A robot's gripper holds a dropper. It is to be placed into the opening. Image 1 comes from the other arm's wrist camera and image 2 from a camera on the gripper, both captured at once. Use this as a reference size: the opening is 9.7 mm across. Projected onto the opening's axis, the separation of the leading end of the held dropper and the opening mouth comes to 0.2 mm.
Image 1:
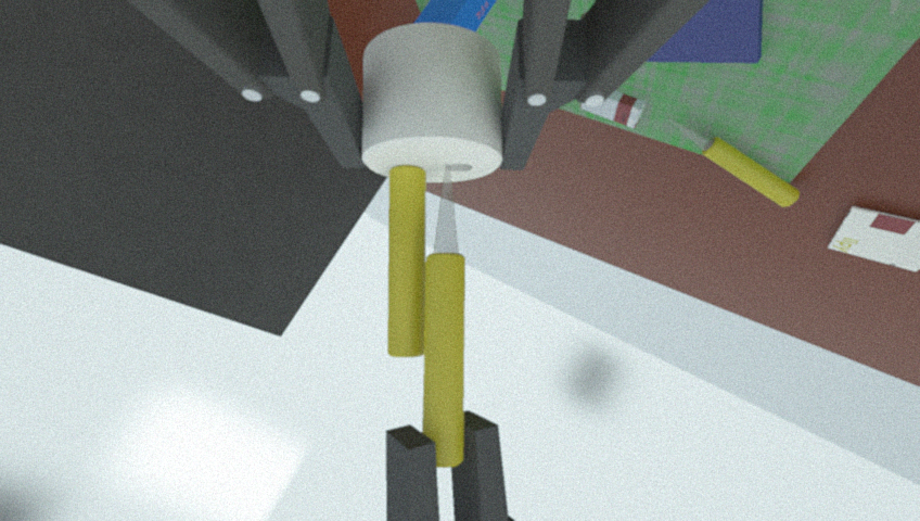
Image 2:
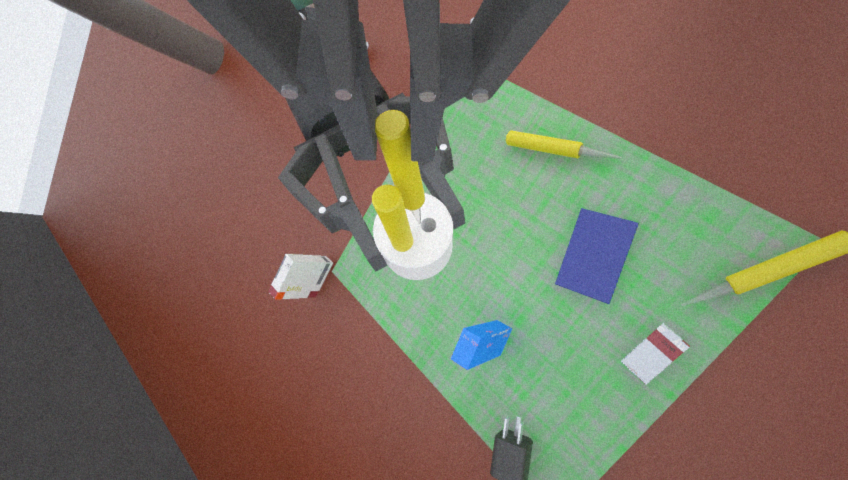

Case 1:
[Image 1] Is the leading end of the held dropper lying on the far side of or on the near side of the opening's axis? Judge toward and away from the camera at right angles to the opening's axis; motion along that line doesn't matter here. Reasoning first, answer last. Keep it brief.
Image 1: leading end at (447, 164), opening at (459, 167)
Image 2: leading end at (419, 222), opening at (428, 224)
Let g be the gap along the axis, d the offset away from image 1's camera, and s the offset to the right in image 1
s ≈ -4.2 mm
In image 1 it looks -1.0 mm out along the axis: 0.96 g + 0.29 d = -1.0
In image 2 it looks 2.2 mm out along the axis: 0.34 g - 0.88 d + 0.34 s = 2.2
Solving: g = 0.2 mm, d = -4.1 mm
Answer: near side
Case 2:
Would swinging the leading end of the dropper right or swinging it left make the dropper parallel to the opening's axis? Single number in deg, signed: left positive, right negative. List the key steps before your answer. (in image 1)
Leading end at (447, 164)
50 mm back along its center line: (445, 308)
If it were straight, that would be at (447, 308)
The difference has a component of 2.6 px left
At about 2.96 px/mm, that's 2.6 / 2.96 = 0.9 mm
Its rear end leans asin(0.9 / 50) = 1° that way, so its leading end points right
Answer: +1
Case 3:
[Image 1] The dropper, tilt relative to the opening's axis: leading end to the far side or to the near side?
far side
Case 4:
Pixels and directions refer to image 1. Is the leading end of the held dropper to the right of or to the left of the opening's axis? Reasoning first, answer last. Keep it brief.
Leading end at (447, 164), opening at (459, 167)
Gap along the axis ≈ 0.2 mm
Pushed straight in, it lands at (447, 164)
Its miss has a component of 11.7 px left
Scale that way ≈ 2.81 px/mm
Offset = 11.7 / 2.81 = 4.2 mm
Answer: left
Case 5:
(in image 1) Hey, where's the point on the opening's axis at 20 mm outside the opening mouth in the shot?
(459, 222)
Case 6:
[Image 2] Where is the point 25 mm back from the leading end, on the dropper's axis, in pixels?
(414, 205)
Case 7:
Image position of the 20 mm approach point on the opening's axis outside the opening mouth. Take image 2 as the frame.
(427, 213)
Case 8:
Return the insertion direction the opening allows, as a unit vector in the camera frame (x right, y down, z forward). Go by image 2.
[0.06, 0.30, 0.95]
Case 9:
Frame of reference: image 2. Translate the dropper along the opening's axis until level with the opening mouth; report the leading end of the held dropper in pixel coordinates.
(419, 222)
